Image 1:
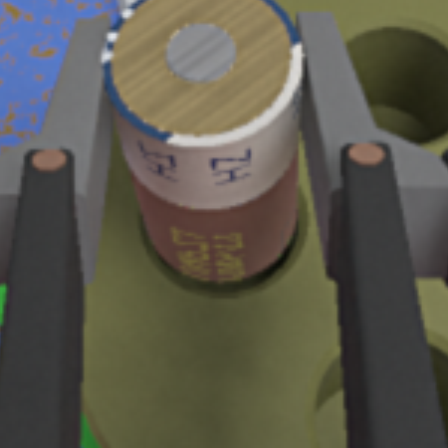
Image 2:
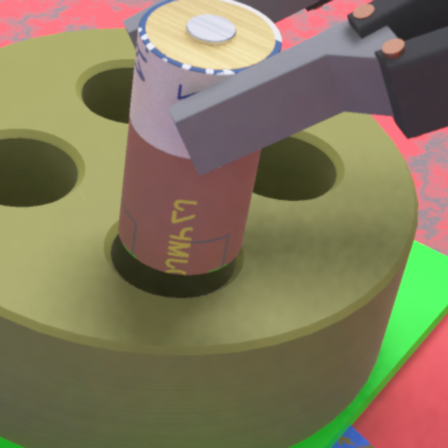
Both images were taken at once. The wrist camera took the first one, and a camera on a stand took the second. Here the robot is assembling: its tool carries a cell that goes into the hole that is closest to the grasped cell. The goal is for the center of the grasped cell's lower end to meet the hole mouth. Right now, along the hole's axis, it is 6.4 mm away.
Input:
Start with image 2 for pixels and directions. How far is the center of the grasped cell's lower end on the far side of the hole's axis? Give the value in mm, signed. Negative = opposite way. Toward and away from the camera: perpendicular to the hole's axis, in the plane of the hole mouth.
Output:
0
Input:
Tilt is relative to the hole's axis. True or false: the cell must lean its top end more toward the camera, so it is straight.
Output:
False
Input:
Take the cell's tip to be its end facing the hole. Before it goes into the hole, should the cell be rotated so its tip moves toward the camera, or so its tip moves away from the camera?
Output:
It should be rotated so its tip moves toward the camera.
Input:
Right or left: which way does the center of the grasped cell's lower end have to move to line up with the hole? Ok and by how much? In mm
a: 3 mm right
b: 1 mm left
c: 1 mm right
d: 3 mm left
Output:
b
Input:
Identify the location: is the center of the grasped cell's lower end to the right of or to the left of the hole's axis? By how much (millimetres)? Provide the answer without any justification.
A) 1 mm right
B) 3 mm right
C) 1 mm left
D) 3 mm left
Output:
A
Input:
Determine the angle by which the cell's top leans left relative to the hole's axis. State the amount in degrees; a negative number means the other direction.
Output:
-1
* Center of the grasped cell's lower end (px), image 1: (220, 208)
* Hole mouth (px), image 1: (223, 215)
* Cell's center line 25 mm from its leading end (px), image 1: (213, 155)
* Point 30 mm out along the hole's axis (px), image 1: (220, 154)
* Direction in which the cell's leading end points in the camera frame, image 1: [0.09, 0.56, 0.82]
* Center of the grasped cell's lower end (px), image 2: (180, 232)
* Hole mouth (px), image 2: (173, 250)
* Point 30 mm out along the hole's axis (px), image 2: (186, 159)
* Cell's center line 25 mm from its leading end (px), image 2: (191, 157)
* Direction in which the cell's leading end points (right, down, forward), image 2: [-0.08, 0.73, 0.68]
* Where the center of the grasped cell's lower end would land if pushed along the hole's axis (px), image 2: (177, 251)
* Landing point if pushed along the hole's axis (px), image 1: (221, 219)
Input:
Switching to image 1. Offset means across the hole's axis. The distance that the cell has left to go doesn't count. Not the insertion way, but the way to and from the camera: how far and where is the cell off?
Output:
1 mm too close to the camera
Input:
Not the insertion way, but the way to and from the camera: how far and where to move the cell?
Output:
1 mm farther from the camera
